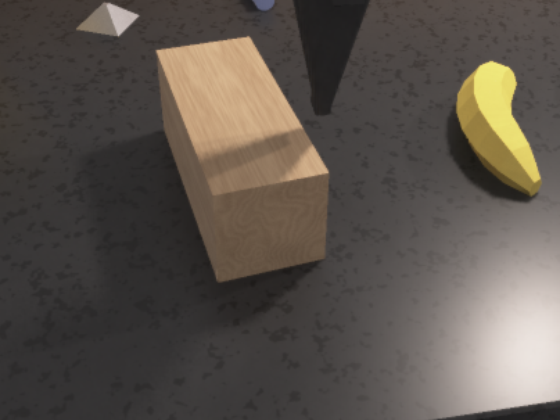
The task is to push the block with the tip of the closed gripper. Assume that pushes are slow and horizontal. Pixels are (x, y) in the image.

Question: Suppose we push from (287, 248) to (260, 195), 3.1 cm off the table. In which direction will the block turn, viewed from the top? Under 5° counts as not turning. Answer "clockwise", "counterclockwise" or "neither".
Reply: neither
